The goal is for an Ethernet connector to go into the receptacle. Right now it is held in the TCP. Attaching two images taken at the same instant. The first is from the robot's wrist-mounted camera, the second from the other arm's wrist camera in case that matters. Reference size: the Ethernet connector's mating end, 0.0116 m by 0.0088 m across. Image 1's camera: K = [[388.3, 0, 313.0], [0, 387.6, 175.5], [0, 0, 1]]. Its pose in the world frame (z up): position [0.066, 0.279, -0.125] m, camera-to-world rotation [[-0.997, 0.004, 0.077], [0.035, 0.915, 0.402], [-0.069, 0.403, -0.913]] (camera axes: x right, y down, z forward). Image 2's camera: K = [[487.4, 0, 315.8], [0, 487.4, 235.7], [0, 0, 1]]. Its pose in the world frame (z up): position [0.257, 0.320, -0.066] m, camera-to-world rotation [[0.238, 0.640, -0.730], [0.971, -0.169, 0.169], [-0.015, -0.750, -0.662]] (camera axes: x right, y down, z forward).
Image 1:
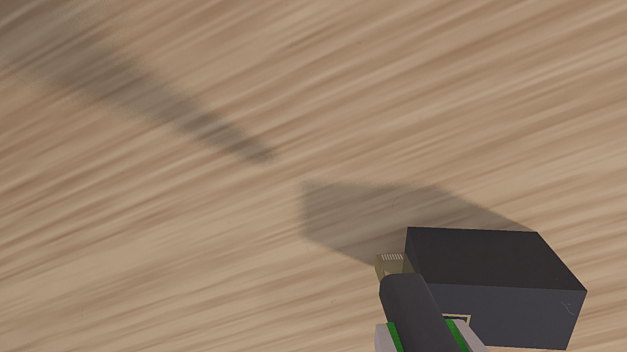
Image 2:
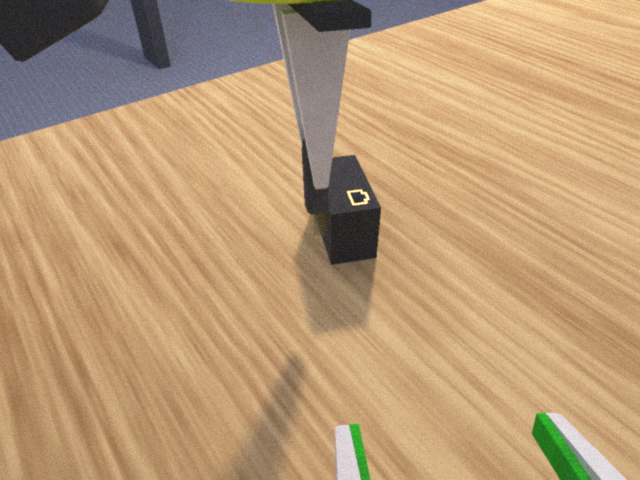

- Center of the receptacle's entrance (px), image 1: (451, 322)
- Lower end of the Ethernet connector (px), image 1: (389, 260)
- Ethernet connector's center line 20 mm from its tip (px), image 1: (405, 296)
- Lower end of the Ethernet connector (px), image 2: (317, 230)
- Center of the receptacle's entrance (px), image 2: (357, 197)
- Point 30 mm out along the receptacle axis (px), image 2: (359, 156)
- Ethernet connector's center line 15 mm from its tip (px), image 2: (316, 207)
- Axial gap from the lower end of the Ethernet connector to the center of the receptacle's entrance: 2.0 mm
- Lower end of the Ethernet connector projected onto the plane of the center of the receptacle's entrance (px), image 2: (317, 232)
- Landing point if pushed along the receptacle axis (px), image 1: (389, 257)
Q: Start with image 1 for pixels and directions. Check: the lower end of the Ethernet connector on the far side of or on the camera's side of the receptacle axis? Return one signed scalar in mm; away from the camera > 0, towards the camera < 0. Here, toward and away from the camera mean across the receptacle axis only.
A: -38.8
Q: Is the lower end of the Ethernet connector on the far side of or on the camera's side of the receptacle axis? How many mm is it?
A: 38.8 mm to the camera's side
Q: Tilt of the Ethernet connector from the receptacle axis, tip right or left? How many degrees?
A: 8° left
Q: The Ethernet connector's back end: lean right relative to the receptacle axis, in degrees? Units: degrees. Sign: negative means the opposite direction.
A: +8
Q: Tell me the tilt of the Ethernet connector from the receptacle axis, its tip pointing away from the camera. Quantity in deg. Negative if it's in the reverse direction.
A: -3
